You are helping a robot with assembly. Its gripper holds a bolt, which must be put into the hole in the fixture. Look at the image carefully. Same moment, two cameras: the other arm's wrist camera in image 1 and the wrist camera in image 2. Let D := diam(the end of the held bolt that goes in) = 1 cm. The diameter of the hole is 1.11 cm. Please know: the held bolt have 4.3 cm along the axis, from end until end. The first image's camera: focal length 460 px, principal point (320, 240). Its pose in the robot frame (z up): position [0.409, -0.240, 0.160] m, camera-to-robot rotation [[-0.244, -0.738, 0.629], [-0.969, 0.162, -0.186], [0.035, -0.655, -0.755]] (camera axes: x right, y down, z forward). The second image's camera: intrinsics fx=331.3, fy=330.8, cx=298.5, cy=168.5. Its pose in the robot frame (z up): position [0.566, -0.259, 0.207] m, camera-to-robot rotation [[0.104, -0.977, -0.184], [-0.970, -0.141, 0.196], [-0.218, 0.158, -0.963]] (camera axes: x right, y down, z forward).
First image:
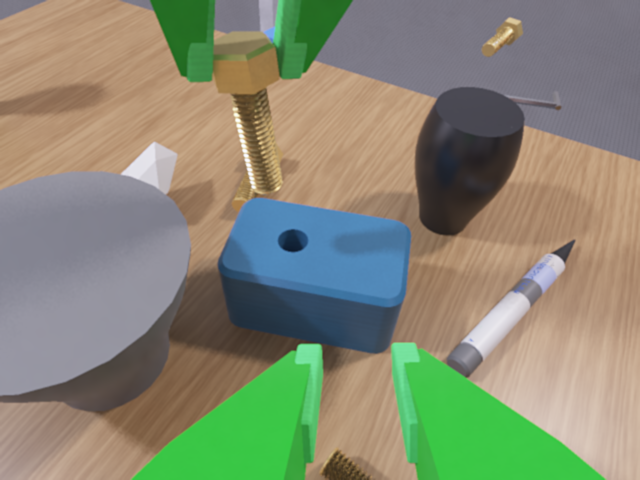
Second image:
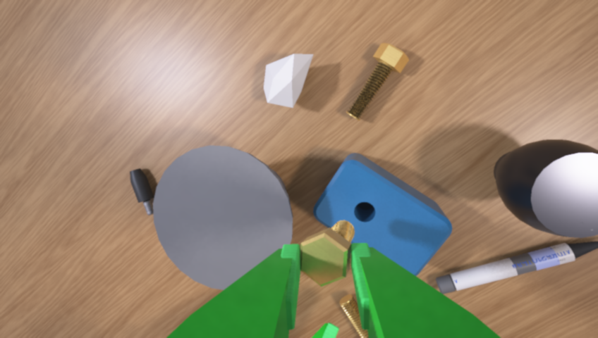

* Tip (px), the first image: (266, 184)
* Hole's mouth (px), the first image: (293, 240)
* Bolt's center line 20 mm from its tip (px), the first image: (255, 127)
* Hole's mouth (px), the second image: (364, 212)
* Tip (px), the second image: (343, 230)
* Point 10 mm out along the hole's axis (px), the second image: (364, 217)
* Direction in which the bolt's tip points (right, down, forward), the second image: [0.29, -0.05, 0.96]
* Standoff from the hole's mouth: 29.7 mm
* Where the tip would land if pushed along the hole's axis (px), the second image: (348, 212)
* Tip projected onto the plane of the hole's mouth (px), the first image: (271, 247)
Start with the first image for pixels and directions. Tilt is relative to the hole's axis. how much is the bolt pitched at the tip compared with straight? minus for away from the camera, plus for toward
+5°
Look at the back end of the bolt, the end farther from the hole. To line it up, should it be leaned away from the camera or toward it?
Toward it
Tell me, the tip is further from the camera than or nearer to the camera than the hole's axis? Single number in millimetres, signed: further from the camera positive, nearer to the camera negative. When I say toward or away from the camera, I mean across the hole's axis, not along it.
-2.8
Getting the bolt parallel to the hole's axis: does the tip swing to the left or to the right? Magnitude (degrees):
6° left
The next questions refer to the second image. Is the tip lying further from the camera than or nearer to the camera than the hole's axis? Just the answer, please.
Further
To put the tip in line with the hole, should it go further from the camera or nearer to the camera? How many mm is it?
1.7 mm nearer
